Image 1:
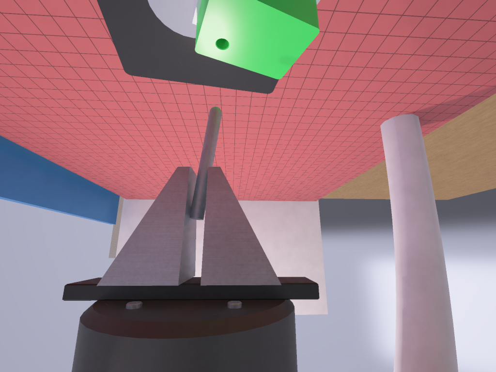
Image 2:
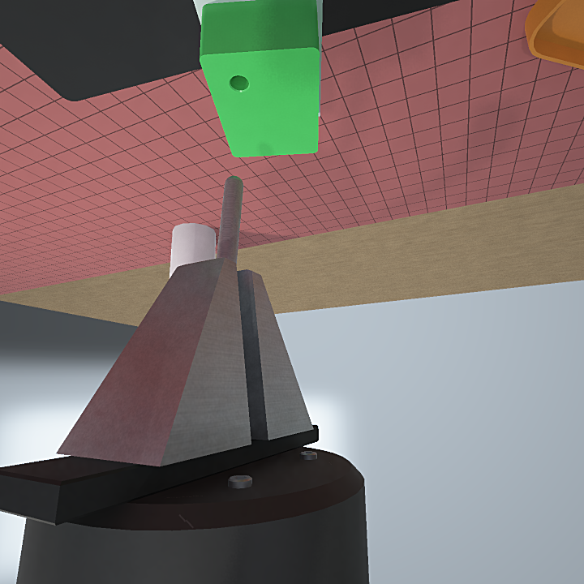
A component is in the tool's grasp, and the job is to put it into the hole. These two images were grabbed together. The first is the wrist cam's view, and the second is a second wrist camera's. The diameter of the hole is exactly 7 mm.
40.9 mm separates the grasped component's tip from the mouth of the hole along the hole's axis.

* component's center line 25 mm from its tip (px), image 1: (208, 152)
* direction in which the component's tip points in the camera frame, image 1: [0.12, -0.95, 0.27]
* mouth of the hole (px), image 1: (222, 44)
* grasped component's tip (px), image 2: (234, 177)
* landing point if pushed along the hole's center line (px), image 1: (218, 44)
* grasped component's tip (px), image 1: (216, 107)
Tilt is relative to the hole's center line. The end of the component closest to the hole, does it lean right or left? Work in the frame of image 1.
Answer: It leans right.
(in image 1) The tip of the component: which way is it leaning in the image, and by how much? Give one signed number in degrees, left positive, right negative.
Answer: -7°
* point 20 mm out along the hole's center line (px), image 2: (238, 129)
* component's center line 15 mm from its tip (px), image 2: (231, 215)
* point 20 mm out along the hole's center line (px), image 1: (221, 74)
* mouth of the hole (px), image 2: (239, 84)
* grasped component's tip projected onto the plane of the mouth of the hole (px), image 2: (236, 80)
